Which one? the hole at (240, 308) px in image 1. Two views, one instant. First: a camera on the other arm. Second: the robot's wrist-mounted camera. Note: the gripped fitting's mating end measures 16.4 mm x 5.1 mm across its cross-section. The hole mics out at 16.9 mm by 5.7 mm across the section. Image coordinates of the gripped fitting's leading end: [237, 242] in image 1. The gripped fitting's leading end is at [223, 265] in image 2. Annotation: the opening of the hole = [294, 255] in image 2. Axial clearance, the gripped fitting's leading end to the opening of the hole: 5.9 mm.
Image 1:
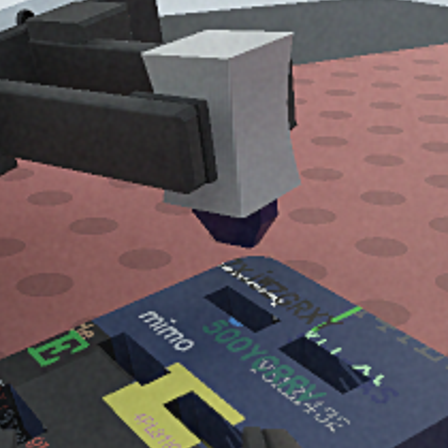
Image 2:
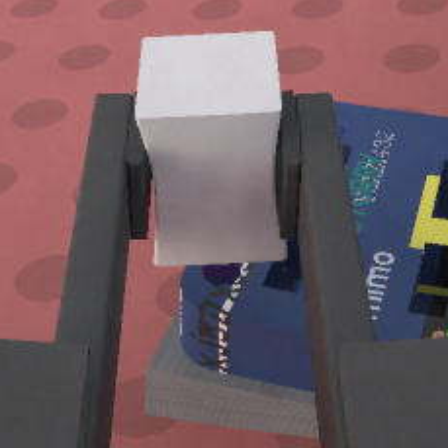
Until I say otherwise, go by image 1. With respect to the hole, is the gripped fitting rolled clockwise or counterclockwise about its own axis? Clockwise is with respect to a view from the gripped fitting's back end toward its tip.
Counterclockwise
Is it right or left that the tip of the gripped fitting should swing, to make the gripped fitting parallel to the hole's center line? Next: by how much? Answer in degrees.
Right, 1°
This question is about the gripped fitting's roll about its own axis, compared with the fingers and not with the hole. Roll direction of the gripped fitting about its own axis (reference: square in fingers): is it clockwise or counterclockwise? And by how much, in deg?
0°
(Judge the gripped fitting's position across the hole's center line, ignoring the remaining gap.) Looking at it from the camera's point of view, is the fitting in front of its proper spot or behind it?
behind
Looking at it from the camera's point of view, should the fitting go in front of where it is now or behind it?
front
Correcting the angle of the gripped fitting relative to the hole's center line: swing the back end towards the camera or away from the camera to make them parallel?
Towards
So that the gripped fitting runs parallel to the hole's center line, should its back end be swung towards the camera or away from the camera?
Towards
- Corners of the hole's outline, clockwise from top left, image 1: [202, 296], [228, 285], [281, 320], [254, 333]
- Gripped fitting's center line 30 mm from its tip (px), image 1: [220, 79]
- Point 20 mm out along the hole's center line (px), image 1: [227, 206]
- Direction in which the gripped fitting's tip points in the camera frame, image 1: [0.12, 0.83, 0.54]
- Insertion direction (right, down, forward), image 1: [0.13, 0.79, 0.59]
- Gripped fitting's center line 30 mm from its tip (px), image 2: [210, 108]
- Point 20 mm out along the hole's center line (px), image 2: [299, 158]
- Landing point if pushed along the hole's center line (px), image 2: [223, 292]
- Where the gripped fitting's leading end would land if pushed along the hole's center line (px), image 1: [240, 270]
